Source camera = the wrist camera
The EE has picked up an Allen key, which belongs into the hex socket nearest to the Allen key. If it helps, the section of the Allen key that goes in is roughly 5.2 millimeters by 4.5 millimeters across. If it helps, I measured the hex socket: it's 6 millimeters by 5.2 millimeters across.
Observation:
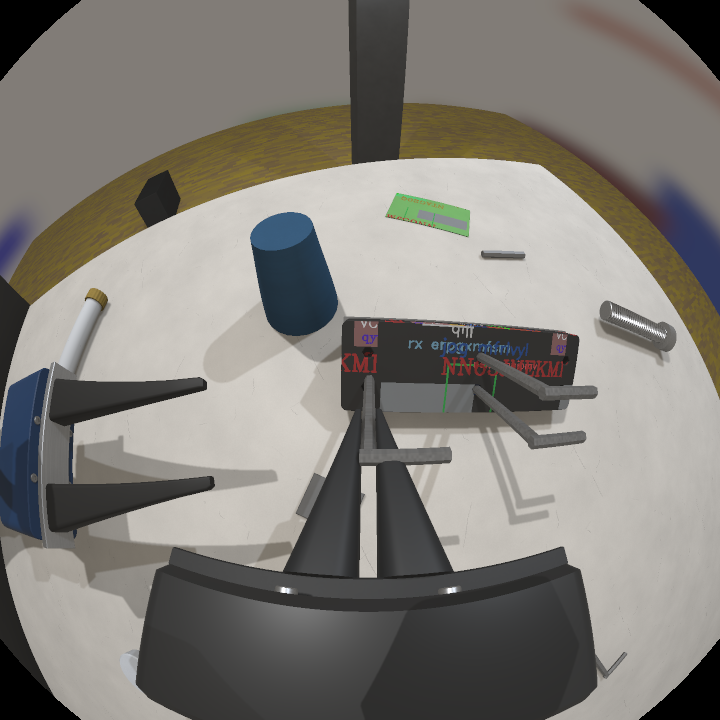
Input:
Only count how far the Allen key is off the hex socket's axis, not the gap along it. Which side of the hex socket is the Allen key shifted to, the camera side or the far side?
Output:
The camera side, 5.1 mm.
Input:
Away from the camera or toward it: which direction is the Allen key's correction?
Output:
Away from the camera.
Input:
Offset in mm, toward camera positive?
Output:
5.1 mm
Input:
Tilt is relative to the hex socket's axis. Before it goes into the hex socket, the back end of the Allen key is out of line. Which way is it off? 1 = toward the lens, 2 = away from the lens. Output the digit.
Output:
2
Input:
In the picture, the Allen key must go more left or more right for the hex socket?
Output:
More left
